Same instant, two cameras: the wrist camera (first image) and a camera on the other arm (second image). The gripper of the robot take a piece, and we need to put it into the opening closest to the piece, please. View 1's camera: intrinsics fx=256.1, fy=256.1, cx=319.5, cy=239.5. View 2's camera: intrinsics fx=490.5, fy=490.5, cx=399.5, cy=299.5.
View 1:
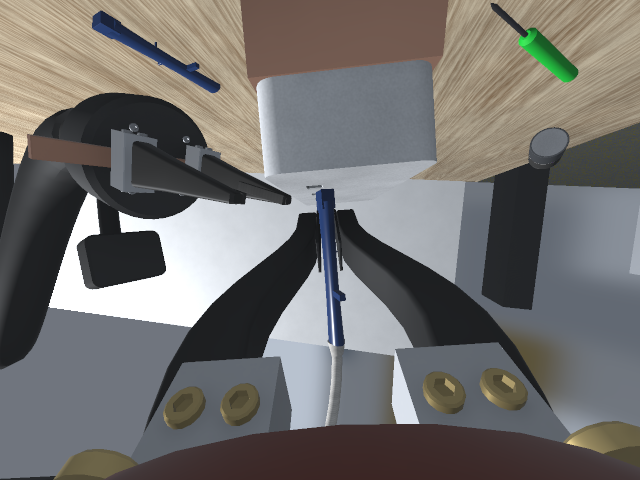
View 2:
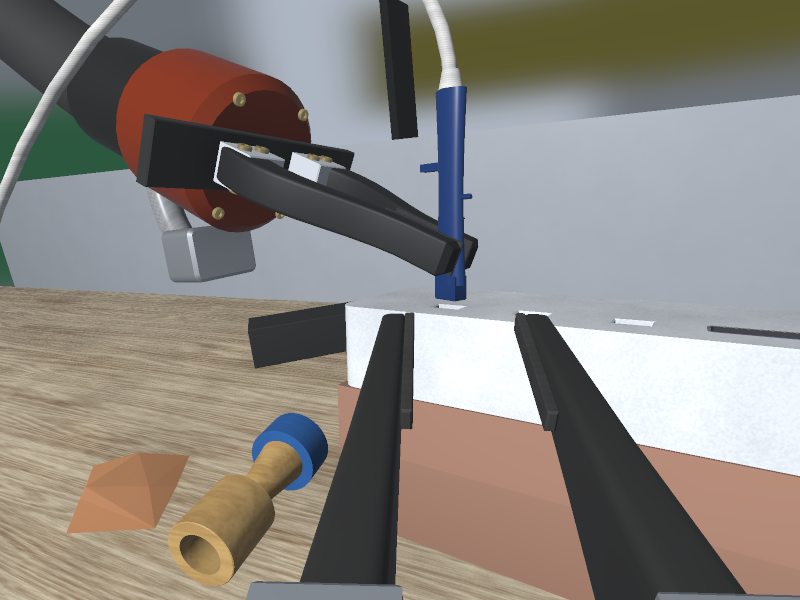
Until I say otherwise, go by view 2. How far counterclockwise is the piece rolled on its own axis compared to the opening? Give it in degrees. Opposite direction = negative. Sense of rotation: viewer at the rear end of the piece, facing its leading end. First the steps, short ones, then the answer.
Across its leading end, its midline runs from [441, 297] to [460, 300]
Matched to the opening, that would run from [439, 298] to [462, 300]
So it's rolled about 18° clockwise
=> -18

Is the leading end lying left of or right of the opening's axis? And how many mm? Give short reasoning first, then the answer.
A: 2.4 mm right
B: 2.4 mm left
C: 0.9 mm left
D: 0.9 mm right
Leading end at [450, 299], opening at [447, 306]
Gap along the axis ≈ 1.8 mm
Pushed straight in, it lands at [450, 304]
Its miss has a component of 2.8 px right
Scale that way ≈ 2.99 px/mm
Offset = 2.8 / 2.99 = 0.9 mm
=> D

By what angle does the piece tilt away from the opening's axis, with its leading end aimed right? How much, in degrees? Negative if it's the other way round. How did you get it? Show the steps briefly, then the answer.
Leading end at [450, 299]
50 mm back along its center line: [450, 146]
If it were straight, that would be at [450, 146]
The difference has a component of 0.0 px right
At about 3.12 px/mm, that's 0.0 / 3.12 = 0.0 mm
Its rear end leans asin(0.0 / 50) = 0° that way
=> 0

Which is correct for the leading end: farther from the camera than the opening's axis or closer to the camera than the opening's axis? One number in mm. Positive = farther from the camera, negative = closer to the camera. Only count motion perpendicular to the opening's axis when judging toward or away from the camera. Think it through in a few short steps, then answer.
View 2: leading end at [450, 299], opening at [447, 306]
View 1: leading end at [324, 190], opening at [314, 187]
Let g be the gap along the axis, d the offset away from view 2's camera, and s the offset to the right in view 2
s ≈ 0.9 mm
In view 2 it looks 2.5 mm out along the axis: 0.98 g + 0.17 d = 2.5
In view 1 it looks 4.0 mm across the axis (right is positive): 0.88 d + 0.48 s = 4.0
Solving: g = 1.8 mm, d = 4.1 mm
=> 4.1

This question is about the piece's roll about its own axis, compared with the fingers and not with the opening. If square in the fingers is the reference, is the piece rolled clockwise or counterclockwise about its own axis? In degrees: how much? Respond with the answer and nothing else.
clockwise, 17°
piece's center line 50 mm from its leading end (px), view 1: [333, 303]
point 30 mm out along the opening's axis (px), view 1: [320, 255]
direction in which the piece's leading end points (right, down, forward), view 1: [-0.08, -0.99, -0.06]
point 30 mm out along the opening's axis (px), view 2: [447, 214]
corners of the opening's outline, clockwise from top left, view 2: [430, 306], [439, 304], [465, 306], [457, 309]
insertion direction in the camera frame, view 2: [0.02, 0.99, 0.16]
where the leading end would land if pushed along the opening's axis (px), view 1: [324, 186]
